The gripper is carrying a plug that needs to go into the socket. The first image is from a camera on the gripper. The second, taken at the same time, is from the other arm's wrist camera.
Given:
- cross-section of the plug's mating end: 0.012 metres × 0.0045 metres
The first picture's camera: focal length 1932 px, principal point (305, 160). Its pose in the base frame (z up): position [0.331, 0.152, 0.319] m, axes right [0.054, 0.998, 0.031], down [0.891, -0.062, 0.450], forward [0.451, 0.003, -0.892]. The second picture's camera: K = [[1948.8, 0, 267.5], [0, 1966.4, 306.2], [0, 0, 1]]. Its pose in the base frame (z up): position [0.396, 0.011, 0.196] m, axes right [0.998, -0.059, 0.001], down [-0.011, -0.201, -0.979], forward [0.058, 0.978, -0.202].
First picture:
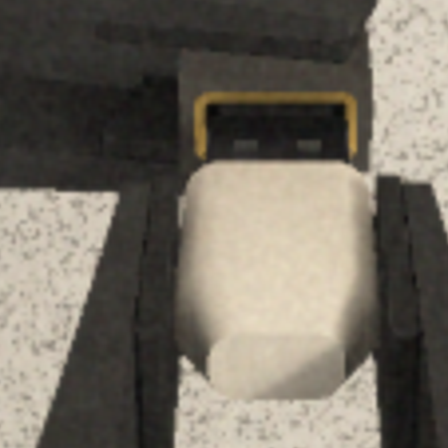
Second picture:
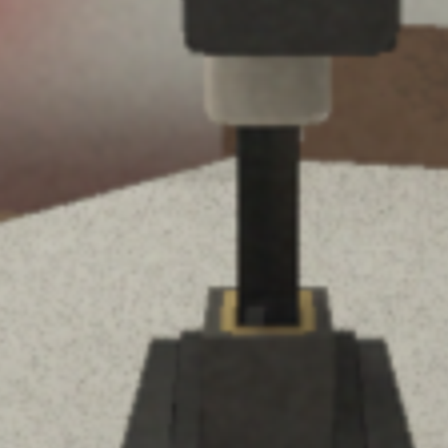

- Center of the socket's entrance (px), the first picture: (276, 127)
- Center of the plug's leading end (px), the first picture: (277, 139)
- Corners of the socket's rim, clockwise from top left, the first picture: (204, 101), (347, 101), (346, 152), (205, 152)
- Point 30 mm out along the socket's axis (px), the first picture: (276, 306)
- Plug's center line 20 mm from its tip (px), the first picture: (277, 254)
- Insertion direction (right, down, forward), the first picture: [-0.01, -0.45, 0.89]
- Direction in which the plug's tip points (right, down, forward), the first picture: [-0.01, -0.45, 0.89]
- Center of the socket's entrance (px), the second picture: (267, 310)
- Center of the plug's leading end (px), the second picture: (268, 278)
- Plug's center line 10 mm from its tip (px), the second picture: (268, 140)
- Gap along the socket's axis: 2.3 mm
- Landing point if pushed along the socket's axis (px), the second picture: (268, 309)
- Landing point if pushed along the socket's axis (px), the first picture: (277, 127)
